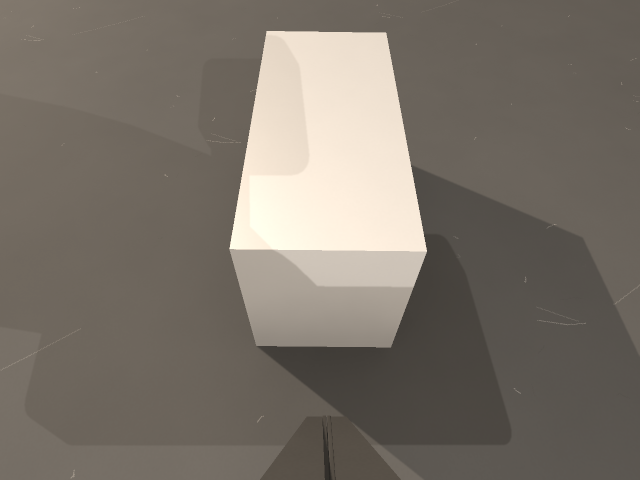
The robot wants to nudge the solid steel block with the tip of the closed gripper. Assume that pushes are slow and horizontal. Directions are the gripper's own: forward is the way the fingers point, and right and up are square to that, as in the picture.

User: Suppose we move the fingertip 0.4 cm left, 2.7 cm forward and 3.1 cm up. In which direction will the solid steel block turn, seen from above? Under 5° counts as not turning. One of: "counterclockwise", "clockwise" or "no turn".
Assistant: no turn

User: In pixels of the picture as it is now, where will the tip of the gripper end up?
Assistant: [313, 298]

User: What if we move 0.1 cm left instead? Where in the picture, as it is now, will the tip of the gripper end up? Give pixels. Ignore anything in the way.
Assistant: [324, 421]
